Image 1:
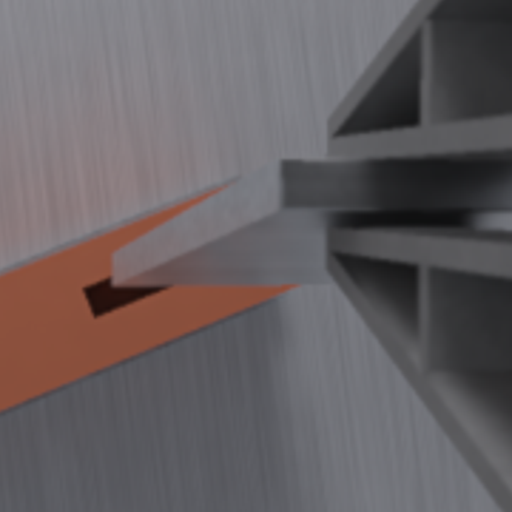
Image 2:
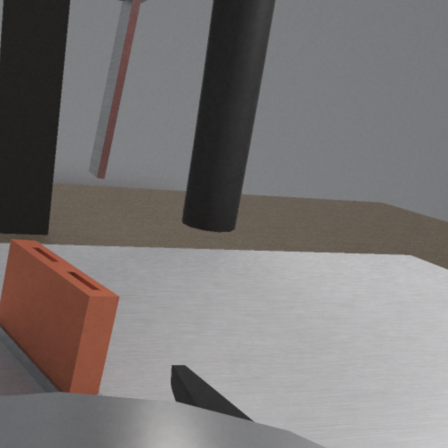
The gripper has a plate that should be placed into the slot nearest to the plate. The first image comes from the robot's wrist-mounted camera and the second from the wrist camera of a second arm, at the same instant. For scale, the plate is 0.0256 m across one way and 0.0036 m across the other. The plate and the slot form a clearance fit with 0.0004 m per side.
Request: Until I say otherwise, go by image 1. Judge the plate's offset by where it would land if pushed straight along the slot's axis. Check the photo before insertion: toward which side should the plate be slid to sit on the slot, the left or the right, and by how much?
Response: The right, 2.3 mm
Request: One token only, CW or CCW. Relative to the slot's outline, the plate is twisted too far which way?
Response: CW
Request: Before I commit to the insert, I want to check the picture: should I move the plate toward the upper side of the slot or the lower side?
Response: Move it toward the upper side in the picture.
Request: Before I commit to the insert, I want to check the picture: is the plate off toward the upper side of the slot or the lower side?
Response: It's off toward the lower side in the picture.
